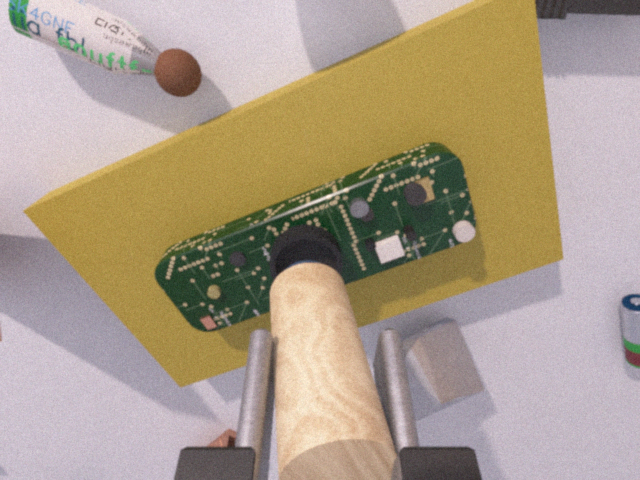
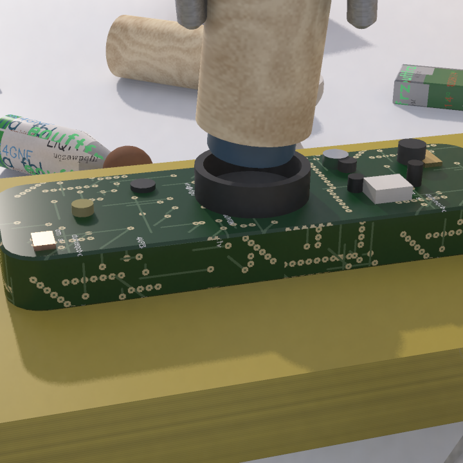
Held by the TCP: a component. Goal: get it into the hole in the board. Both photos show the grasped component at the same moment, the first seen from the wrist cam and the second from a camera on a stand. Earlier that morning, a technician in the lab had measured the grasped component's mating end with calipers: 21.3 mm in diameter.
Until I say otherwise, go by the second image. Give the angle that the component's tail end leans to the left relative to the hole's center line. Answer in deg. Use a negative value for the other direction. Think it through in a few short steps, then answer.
Leading end at (250, 149)
30 mm back along its center line: (265, 28)
If it were straight, that would be at (253, 26)
The difference has a component of 12.1 px to the right
At about 4.43 px/mm, that's 12.1 / 4.43 = 2.7 mm
Its tail end leans asin(2.7 / 30) = 5° that way, so its leading end points to the left
So: -5
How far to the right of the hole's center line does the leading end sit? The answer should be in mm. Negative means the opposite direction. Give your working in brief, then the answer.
Leading end at (250, 149), hole at (252, 164)
Gap along the axis ≈ 5.2 mm
Pushed straight in, it lands at (250, 169)
Its miss has a component of 2.2 px to the left
Scale that way ≈ 4.1 px/mm
Offset = 2.2 / 4.1 = 0.5 mm
So: -0.5
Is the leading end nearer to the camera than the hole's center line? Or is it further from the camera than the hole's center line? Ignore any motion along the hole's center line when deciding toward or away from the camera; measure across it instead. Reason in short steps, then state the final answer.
The second image: leading end at (250, 149), hole at (252, 164)
The first image: leading end at (305, 282), hole at (306, 266)
Let g be the gap along the axis, d the offset away from the second image's camera, and s the offset to the right in the second image
s ≈ -0.5 mm
In the second image it looks 3.4 mm out along the axis: 0.93 g + 0.38 d = 3.4
In the first image it looks 5.9 mm out along the axis: 0.56 g - 0.83 d - 0.07 s = 5.9
Solving: g = 5.1 mm, d = -3.6 mm
So: nearer
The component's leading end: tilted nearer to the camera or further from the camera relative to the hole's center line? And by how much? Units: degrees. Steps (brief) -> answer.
Leading end at (250, 149)
30 mm back along its center line: (265, 28)
If it were straight, that would be at (253, 26)
The difference has a component of 1.3 px nearer to the camera
At about 1.12 px/mm, that's 1.3 / 1.12 = 1.2 mm
Its tail end leans asin(1.2 / 30) = 2° that way, so its leading end points further from the camera
So: 2° further
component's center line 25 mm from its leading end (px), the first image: (313, 328)
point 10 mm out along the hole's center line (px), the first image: (306, 281)
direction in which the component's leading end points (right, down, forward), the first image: [-0.14, -0.52, 0.84]
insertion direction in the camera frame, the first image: [-0.04, -0.50, 0.87]
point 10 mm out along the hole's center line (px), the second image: (253, 125)
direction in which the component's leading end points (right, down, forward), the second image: [-0.10, 0.87, 0.48]
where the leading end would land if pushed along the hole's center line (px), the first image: (305, 274)
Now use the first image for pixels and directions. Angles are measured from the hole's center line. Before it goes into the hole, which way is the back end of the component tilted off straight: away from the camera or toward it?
The back end is tilted 2° away from the camera.
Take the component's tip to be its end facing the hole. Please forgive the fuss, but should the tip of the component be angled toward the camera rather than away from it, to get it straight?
No
